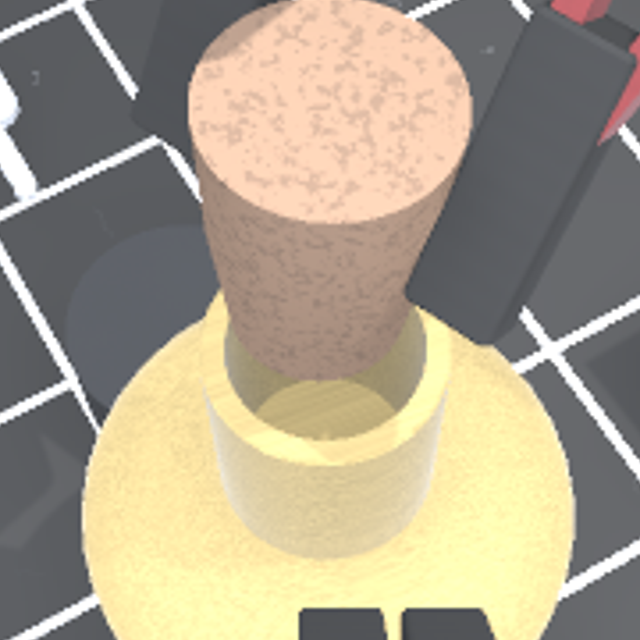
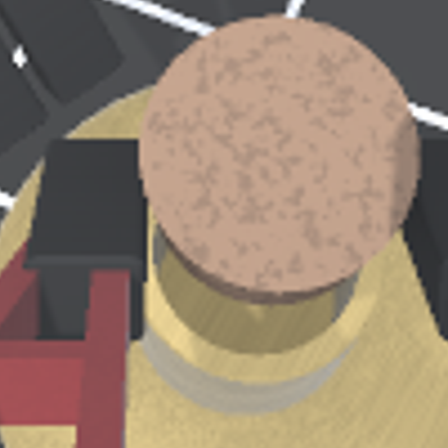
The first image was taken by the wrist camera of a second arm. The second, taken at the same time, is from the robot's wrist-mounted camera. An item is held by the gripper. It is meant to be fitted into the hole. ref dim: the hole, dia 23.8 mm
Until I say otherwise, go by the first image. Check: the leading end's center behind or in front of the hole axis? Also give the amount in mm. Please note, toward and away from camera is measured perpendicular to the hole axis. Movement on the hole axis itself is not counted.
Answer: In front, 1.0 mm
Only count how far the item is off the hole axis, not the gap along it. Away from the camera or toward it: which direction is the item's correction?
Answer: Away from the camera.
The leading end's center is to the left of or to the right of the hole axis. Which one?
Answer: Left
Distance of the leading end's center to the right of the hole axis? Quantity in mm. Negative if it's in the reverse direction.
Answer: -0.8
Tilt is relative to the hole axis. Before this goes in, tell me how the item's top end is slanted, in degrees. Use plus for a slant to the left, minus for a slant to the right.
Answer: -3°
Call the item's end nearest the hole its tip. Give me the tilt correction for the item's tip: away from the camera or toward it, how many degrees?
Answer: Away from the camera, 2°
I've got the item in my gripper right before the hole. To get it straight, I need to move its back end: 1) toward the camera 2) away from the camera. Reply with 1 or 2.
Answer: 1
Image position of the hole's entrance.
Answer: (325, 347)
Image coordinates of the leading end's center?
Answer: (317, 302)
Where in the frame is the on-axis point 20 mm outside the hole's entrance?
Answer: (324, 257)
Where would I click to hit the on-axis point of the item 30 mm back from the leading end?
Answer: (328, 124)
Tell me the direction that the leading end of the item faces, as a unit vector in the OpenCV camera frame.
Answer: [-0.02, 0.41, 0.91]
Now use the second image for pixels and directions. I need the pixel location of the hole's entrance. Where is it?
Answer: (256, 248)
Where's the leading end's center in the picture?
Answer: (263, 213)
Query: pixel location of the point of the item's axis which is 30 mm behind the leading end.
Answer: (277, 156)
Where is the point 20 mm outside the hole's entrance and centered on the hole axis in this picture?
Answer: (266, 208)
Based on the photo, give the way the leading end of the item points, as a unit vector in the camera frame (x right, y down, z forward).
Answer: [0.02, 0.31, 0.95]
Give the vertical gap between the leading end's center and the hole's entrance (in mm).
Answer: 12.4 mm
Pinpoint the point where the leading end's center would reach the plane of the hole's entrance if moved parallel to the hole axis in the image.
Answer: (257, 237)
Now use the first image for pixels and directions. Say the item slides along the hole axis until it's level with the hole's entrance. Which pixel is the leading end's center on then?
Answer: (318, 354)
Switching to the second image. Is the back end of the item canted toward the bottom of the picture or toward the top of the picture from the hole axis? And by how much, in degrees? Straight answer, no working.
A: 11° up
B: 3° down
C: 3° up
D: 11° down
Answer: B
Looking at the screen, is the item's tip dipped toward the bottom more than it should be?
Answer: No
